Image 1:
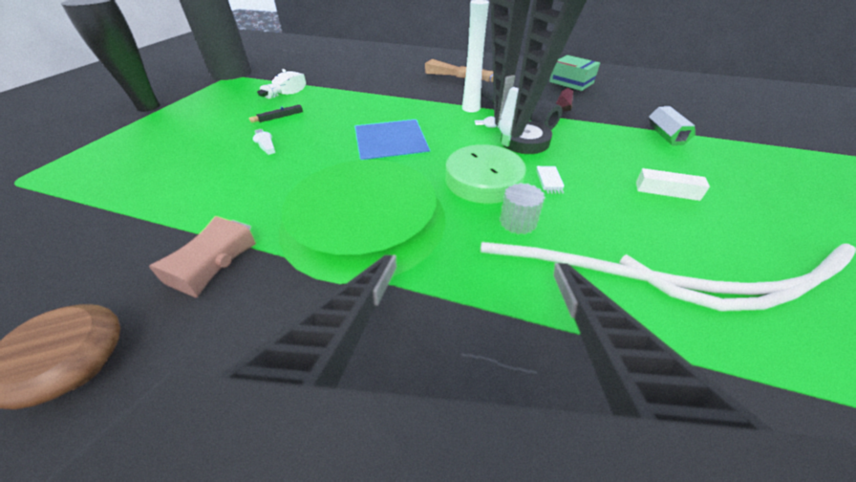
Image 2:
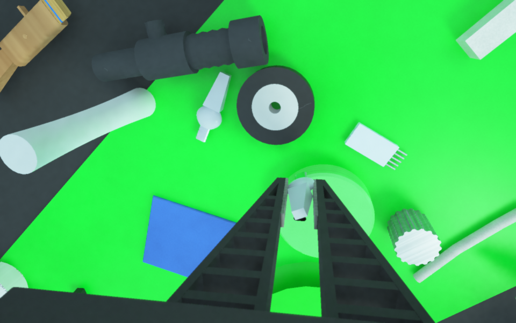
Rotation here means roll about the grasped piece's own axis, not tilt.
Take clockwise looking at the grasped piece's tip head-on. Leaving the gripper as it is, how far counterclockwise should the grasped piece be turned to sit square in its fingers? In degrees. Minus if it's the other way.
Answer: +24
